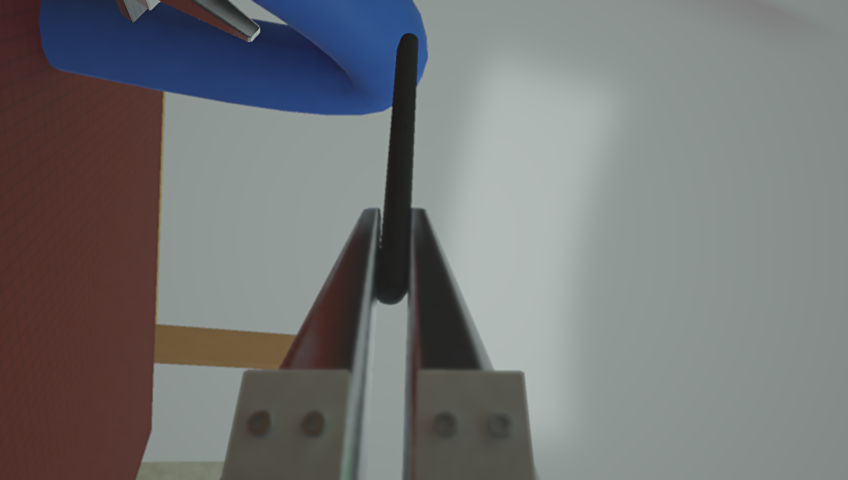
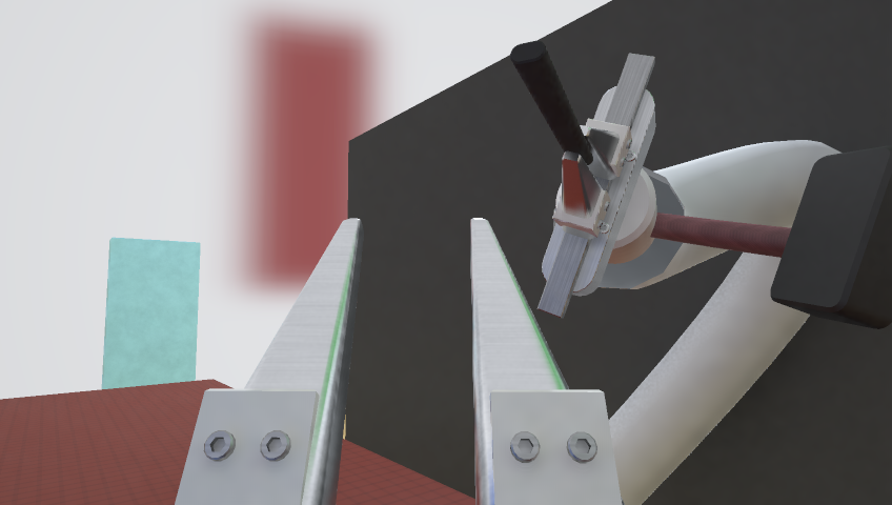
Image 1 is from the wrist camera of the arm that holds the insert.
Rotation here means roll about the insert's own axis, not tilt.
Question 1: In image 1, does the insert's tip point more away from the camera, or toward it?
away
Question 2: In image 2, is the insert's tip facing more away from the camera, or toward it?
toward
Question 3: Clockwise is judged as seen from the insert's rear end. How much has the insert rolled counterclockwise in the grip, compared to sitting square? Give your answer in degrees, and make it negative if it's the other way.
-20.5
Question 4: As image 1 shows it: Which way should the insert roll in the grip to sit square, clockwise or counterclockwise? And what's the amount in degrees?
20.5 deg counterclockwise
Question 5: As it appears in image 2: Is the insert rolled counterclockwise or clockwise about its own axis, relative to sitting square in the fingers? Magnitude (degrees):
20.5 deg counterclockwise
